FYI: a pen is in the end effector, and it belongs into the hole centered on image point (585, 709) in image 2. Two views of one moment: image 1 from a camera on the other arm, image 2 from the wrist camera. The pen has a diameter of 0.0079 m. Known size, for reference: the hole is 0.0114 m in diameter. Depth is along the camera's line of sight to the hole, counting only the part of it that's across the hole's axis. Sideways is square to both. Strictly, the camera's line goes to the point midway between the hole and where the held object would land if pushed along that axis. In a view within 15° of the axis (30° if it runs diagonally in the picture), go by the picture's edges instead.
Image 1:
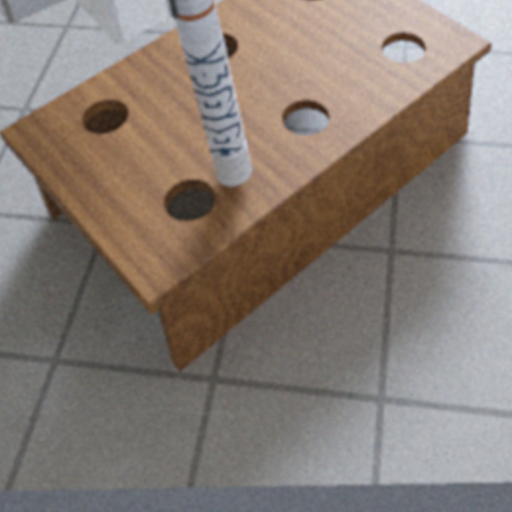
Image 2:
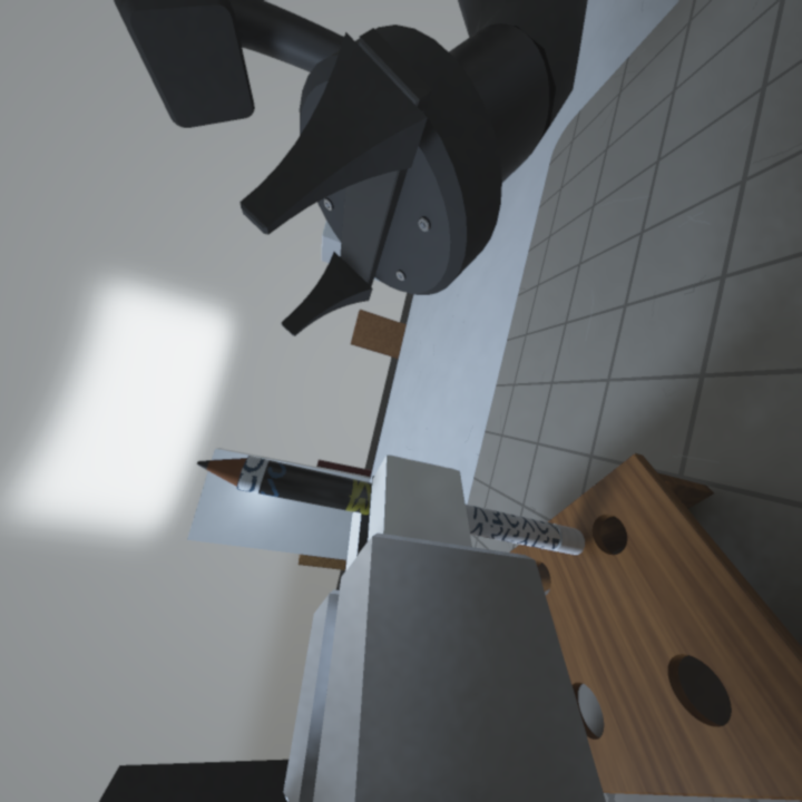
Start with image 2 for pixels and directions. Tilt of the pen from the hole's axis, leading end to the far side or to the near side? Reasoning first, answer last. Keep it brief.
If it were straight, the pen would be seen about 44° from end-on
It's seen about 41° from end-on
Its rear end leans 44 - 41 = 3° to the near side, so its leading end points to the far side
Final answer: Far side

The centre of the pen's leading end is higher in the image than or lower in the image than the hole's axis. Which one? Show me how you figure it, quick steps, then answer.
Leading end at (576, 541), hole at (585, 709)
Gap along the axis ≈ 1.7 mm
Pushed straight in, it lands at (580, 542)
Its miss has a component of 172.4 px toward the top of the picture
Scale that way ≈ 4.12 px/mm
Offset = 172.4 / 4.12 = 41.8 mm
Final answer: Higher
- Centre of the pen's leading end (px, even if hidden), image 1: (234, 173)
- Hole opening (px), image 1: (216, 47)
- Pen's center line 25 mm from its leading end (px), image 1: (215, 97)
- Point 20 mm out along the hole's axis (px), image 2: (525, 709)
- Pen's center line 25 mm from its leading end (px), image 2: (514, 528)
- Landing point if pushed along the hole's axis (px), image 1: (235, 178)
